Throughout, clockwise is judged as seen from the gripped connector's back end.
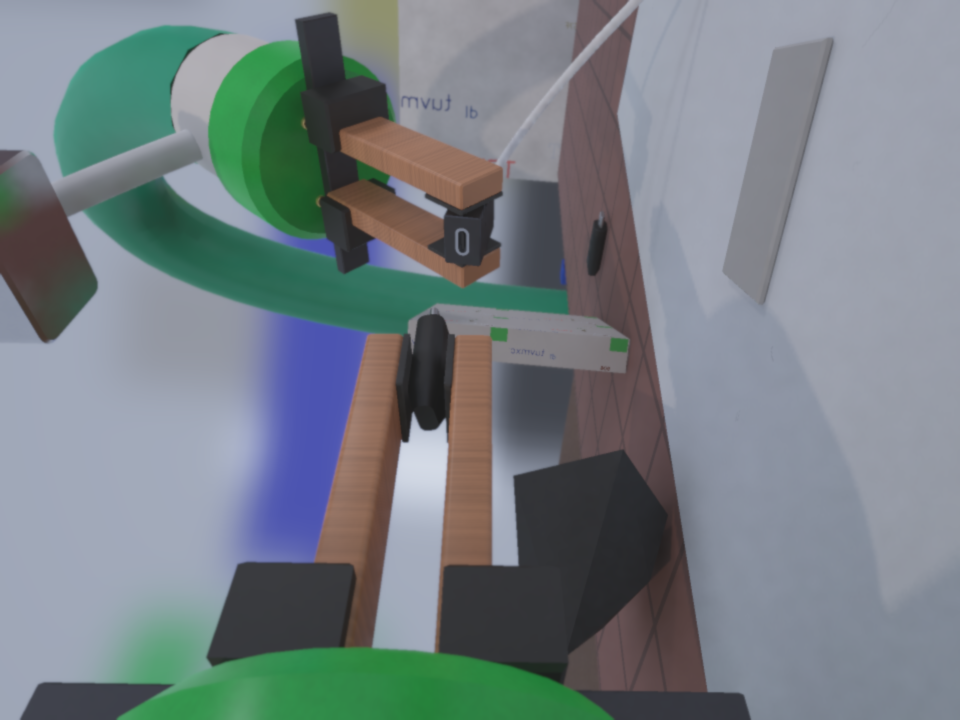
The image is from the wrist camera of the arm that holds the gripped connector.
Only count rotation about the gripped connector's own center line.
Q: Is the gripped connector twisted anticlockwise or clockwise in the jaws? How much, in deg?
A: anticlockwise, 13°
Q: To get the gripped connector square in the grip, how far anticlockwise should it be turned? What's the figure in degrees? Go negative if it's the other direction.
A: -13
